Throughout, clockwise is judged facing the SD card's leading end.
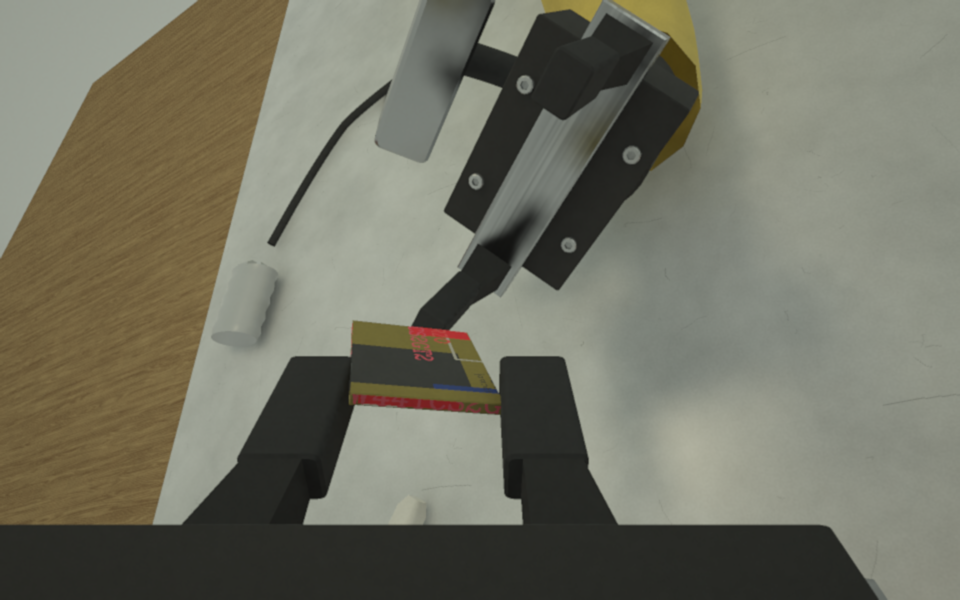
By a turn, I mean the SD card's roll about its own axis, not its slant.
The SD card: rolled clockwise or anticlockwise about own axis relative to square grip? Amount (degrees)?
Anticlockwise, 11 degrees

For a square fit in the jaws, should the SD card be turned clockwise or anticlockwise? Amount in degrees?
Clockwise, 11 degrees
